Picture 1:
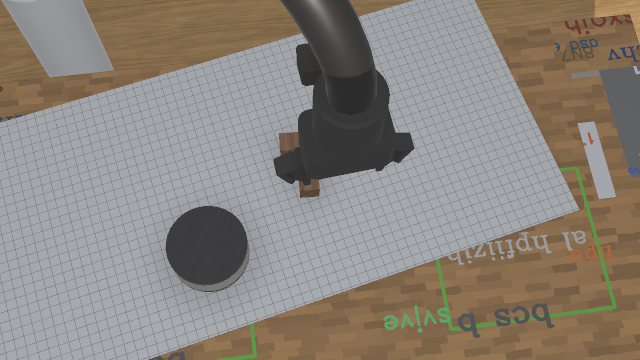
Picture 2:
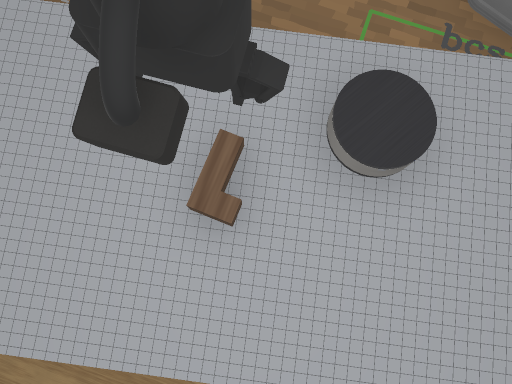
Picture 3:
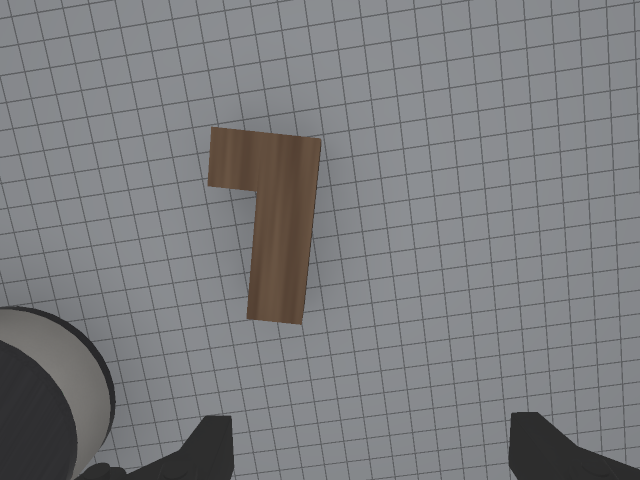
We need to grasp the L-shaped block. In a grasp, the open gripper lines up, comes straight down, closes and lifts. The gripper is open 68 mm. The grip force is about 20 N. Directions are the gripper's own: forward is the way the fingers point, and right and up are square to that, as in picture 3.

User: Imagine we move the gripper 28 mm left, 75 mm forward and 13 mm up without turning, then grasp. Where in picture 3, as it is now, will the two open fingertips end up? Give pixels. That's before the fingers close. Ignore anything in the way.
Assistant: (203, 303) and (365, 301)

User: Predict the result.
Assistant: It's held firmly, and lifts cleanly.
